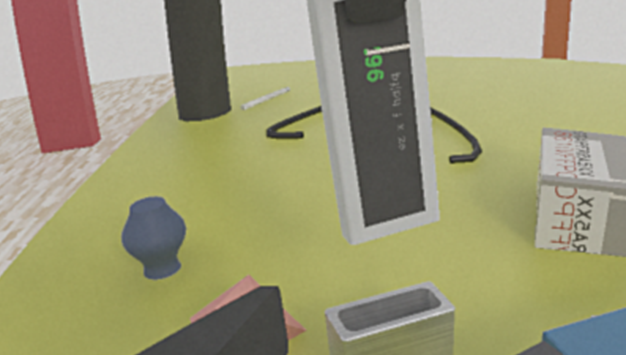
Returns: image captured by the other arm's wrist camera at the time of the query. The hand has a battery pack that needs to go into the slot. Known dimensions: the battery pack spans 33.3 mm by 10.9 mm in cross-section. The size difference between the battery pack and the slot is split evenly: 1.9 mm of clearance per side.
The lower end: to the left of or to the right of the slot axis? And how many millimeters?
1.4 mm right
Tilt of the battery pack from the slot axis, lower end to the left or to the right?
right
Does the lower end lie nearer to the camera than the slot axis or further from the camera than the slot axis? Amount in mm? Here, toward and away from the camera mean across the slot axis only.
10.0 mm further
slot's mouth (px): (389, 308)
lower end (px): (391, 226)
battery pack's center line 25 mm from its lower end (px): (382, 159)
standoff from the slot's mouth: 27.5 mm
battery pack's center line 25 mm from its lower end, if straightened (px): (389, 159)
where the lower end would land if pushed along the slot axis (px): (393, 293)
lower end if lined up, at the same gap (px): (387, 240)
